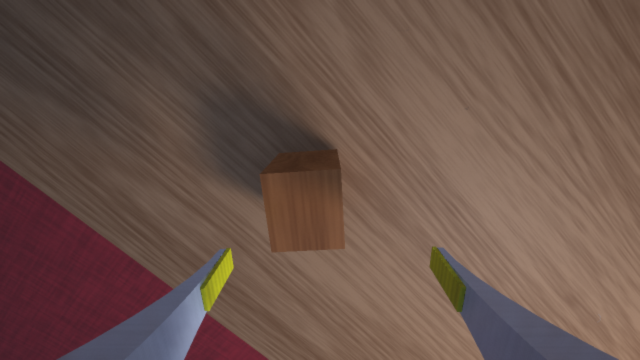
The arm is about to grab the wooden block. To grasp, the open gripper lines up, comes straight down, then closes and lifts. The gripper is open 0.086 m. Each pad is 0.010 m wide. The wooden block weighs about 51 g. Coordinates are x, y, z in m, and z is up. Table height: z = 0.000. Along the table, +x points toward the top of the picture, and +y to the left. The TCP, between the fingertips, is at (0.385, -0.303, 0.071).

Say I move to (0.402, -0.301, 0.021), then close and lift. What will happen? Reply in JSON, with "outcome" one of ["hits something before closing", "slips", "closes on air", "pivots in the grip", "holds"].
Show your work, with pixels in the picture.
Open fingertips: (256, 184) and (399, 182)
Their height above the table: 0.021 m
Way in: clear.
The fingers overlap it by 0.030 m from their tips.
Width at the pads: 0.039 m
Once gripped, the pads press on it head-on.
Weight: about 51 g
Center of mass: (308, 194), 0.006 m horizontally from the middle of where it's gripped
The pads can hold that.
Answer: {"outcome": "holds"}
